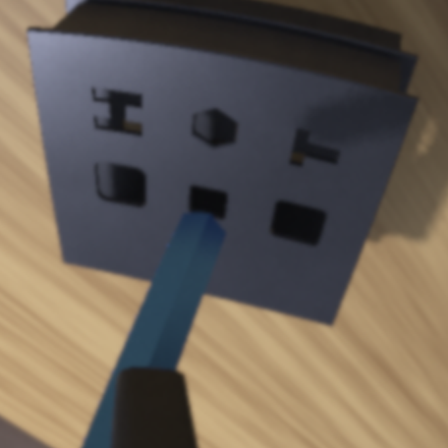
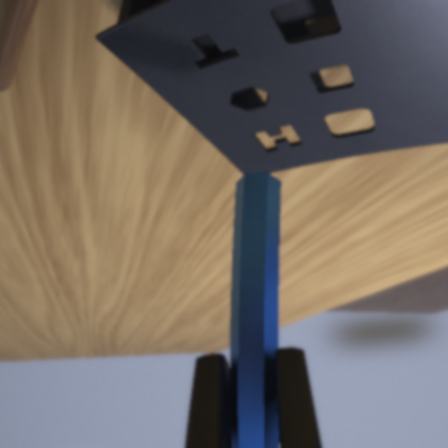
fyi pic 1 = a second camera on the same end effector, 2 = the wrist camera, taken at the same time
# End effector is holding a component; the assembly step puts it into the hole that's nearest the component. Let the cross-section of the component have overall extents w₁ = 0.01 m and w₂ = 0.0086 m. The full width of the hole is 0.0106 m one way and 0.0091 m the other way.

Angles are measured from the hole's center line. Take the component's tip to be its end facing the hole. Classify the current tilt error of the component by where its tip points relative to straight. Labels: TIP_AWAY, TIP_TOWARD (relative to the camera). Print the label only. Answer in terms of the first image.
TIP_AWAY
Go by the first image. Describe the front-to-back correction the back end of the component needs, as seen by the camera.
Leaning away from the camera
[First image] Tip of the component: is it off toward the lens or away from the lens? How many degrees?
Away from the lens, 4.9°
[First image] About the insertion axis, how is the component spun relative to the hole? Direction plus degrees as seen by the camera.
CW 16.3°
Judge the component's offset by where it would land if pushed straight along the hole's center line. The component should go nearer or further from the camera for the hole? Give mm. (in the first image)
Nearer, 2.5 mm.
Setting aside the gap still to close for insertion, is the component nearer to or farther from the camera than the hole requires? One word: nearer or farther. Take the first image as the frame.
farther
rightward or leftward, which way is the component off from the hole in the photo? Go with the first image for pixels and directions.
rightward
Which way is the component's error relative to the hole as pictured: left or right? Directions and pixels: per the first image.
Right
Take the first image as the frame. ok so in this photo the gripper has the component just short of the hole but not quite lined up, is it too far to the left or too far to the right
too far to the right
